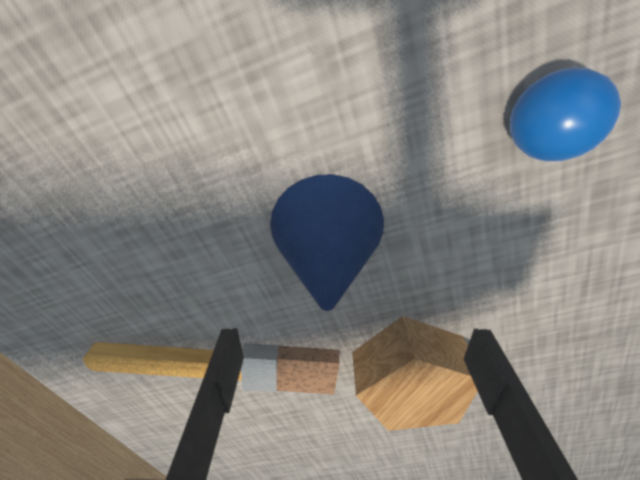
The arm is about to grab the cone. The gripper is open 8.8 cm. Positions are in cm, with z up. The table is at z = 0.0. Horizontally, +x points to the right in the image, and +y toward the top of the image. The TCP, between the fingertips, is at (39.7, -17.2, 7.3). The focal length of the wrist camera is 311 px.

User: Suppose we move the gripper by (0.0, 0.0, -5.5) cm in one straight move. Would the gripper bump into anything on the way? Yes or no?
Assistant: No
